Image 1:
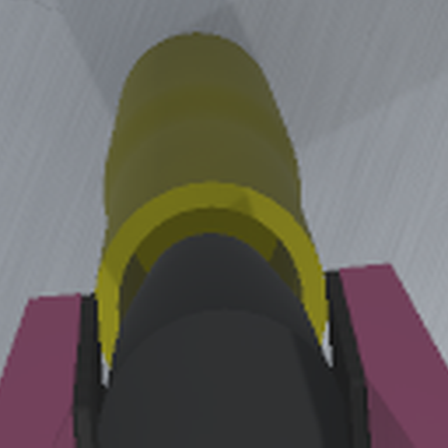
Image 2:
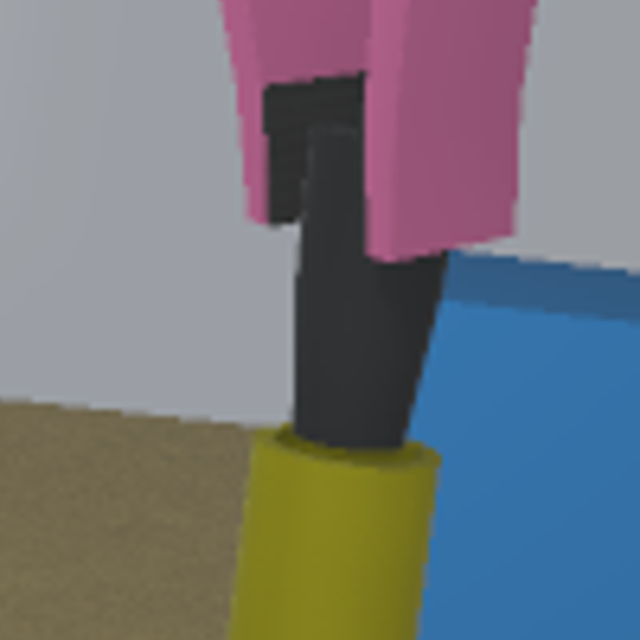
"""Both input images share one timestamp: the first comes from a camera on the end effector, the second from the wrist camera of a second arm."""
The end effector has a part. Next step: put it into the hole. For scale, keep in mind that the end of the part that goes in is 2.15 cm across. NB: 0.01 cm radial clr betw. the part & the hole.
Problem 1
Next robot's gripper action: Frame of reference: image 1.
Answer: It's lined up and straight, so guide it straight in.
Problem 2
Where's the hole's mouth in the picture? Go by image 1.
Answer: (210, 304)
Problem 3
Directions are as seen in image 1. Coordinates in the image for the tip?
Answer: (210, 307)
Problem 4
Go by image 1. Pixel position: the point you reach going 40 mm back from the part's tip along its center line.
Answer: (222, 427)
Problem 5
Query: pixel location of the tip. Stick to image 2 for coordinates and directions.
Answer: (348, 437)
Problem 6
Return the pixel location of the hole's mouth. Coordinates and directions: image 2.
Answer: (347, 445)
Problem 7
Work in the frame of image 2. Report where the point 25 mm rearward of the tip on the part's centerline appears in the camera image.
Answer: (371, 267)
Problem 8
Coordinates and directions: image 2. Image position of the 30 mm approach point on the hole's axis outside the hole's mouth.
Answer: (374, 240)
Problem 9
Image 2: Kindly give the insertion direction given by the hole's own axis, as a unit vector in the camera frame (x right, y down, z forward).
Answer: [-0.13, 0.99, -0.01]
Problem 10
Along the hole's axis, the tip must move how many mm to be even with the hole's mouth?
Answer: 1.1 mm
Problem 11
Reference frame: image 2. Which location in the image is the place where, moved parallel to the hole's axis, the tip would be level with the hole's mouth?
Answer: (347, 445)
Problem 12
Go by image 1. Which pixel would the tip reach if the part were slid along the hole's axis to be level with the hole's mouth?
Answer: (210, 304)
